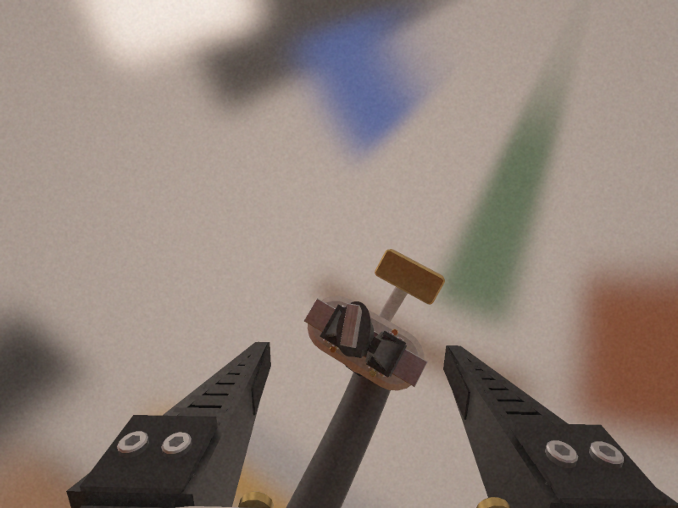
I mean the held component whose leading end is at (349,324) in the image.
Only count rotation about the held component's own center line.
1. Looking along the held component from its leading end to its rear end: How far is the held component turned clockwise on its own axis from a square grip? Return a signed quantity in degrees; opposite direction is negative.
-20

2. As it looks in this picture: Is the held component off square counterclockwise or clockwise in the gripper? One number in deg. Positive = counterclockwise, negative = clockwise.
20

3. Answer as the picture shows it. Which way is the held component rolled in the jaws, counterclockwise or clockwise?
counterclockwise
